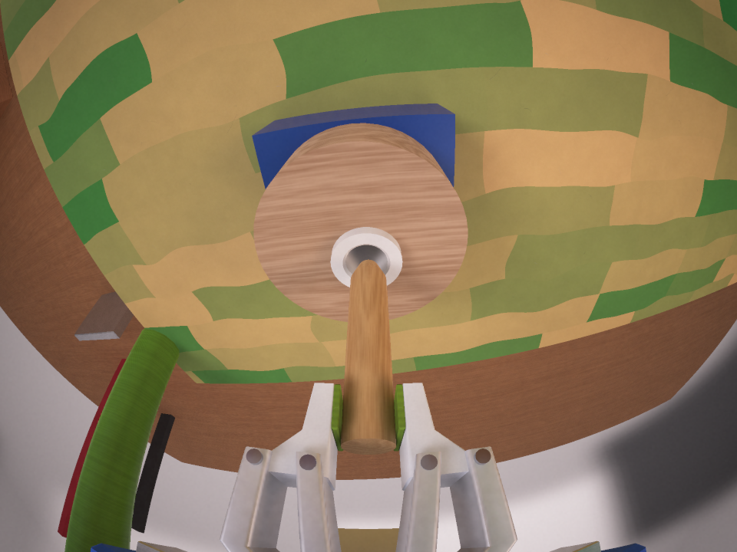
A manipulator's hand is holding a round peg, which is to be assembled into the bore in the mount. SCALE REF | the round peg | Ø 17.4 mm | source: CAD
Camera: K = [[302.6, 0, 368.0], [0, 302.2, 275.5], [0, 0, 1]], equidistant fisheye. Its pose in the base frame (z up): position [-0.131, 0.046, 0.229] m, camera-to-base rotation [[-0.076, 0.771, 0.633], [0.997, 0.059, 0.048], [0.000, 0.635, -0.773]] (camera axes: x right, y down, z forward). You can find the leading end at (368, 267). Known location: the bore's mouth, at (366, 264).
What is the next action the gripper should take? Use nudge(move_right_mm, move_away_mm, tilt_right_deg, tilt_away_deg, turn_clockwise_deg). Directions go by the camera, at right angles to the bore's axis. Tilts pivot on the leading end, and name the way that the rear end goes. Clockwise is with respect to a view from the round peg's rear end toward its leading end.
nudge(-1.0, 0.7, 0, 0, 0)
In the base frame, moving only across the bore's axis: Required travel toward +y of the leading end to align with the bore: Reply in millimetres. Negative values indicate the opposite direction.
-1.0
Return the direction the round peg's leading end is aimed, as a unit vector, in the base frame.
[0.00, 0.00, -1.00]
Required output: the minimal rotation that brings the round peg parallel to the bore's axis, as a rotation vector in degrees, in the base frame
[0, 0, 0]
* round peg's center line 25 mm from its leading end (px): (368, 301)
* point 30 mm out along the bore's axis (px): (366, 304)
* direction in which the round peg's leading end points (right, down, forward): [0.00, -0.63, 0.77]
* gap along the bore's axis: 3.9 mm
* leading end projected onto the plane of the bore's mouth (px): (368, 262)
